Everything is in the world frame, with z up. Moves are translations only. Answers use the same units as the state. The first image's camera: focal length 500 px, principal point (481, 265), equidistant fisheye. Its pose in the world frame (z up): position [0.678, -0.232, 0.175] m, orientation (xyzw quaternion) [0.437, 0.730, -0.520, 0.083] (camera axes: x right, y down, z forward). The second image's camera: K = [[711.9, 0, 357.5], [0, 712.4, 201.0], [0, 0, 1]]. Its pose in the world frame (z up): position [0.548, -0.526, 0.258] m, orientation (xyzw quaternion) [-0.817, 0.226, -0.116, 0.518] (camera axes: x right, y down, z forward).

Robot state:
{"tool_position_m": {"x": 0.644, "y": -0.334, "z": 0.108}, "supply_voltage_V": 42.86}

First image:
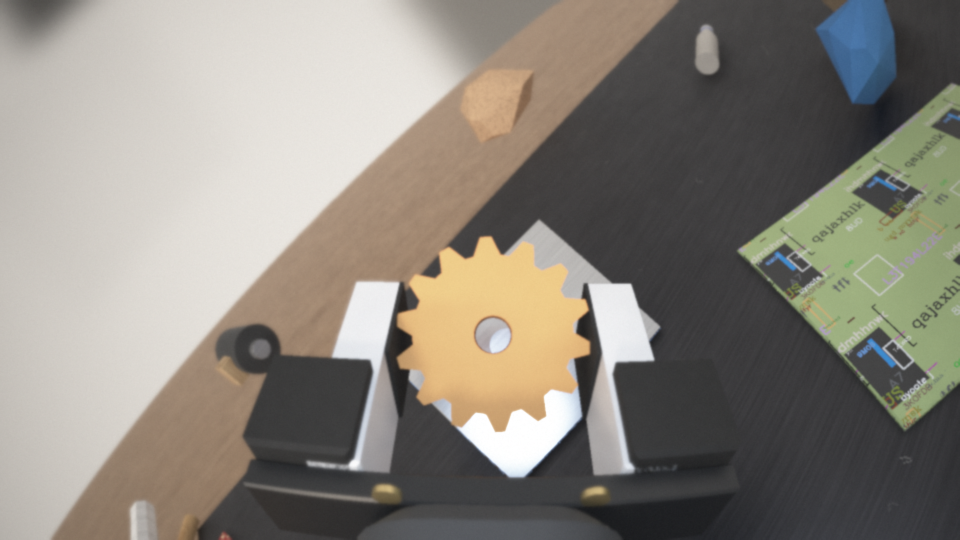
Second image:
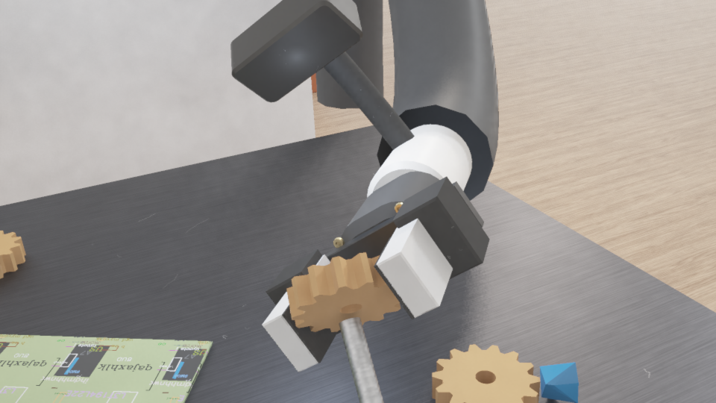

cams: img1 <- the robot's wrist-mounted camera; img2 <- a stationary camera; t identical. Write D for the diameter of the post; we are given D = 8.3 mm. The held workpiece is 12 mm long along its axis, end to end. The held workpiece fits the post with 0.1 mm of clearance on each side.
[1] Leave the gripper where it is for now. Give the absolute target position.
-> {"x": 0.644, "y": -0.334, "z": 0.108}
